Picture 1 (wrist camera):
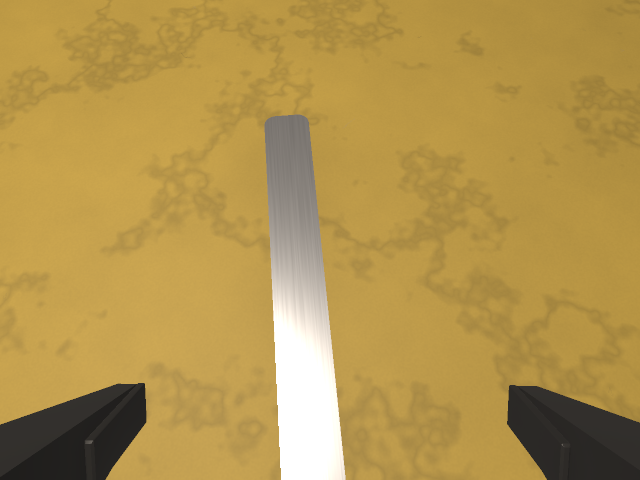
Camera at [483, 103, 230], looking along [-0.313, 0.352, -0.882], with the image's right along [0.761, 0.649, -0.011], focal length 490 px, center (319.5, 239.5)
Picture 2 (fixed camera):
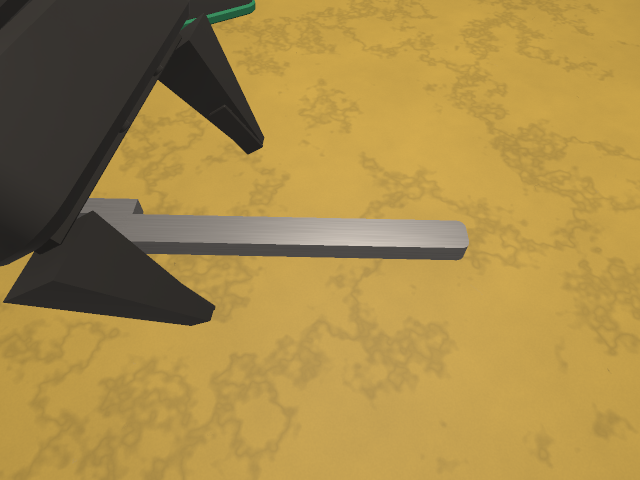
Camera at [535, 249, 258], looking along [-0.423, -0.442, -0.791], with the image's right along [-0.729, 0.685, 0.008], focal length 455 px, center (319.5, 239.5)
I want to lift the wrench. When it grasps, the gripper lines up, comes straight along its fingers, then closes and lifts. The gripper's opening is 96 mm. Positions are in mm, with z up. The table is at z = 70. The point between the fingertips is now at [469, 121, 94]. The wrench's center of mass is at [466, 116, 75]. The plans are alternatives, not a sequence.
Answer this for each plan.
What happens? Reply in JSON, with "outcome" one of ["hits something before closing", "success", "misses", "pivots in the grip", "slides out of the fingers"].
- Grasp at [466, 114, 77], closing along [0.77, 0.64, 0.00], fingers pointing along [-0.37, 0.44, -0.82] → {"outcome": "success"}
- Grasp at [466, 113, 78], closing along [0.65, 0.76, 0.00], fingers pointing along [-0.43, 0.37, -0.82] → {"outcome": "success"}
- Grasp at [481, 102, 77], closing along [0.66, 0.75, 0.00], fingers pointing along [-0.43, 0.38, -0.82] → {"outcome": "success"}
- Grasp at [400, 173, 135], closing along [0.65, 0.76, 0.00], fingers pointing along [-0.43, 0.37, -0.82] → {"outcome": "misses"}
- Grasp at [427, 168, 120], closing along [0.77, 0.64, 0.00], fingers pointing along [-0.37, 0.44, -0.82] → {"outcome": "misses"}
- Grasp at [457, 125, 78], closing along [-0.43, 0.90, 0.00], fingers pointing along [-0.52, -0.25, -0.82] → {"outcome": "hits something before closing"}
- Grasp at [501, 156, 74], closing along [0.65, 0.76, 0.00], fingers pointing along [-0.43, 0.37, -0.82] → {"outcome": "hits something before closing"}
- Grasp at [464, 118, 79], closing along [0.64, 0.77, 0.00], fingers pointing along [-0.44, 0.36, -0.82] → {"outcome": "success"}
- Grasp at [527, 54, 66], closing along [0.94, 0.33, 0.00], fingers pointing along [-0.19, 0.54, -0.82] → {"outcome": "hits something before closing"}
